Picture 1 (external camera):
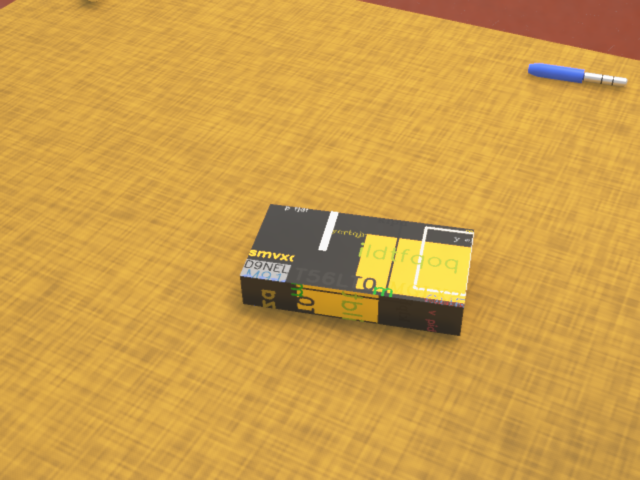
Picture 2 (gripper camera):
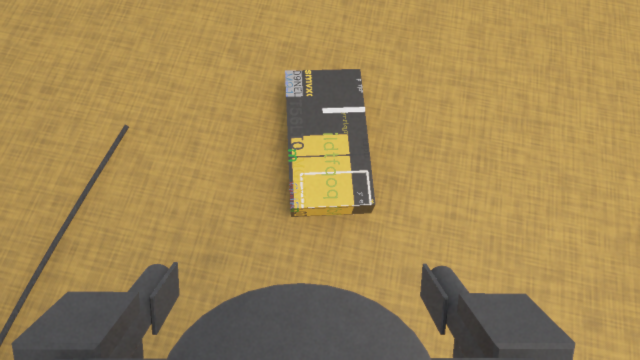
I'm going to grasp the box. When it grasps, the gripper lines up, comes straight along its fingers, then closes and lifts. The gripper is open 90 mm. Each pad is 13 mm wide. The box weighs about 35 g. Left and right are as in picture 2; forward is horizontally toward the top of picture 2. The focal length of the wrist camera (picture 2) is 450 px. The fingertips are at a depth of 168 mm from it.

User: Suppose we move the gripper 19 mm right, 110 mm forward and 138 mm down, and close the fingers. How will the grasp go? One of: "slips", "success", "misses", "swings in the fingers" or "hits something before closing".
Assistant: success

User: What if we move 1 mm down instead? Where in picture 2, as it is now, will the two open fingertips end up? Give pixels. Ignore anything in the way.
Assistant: [179, 278] and [420, 280]

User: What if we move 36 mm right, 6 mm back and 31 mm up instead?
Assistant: [271, 282] and [563, 283]

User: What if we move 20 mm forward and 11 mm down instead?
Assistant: [191, 233] and [410, 235]

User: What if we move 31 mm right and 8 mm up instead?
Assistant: [261, 275] and [511, 276]

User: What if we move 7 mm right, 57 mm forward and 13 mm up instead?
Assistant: [207, 125] and [435, 129]

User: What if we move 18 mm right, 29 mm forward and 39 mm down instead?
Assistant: [245, 231] and [433, 233]

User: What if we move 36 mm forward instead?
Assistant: [189, 186] and [413, 188]
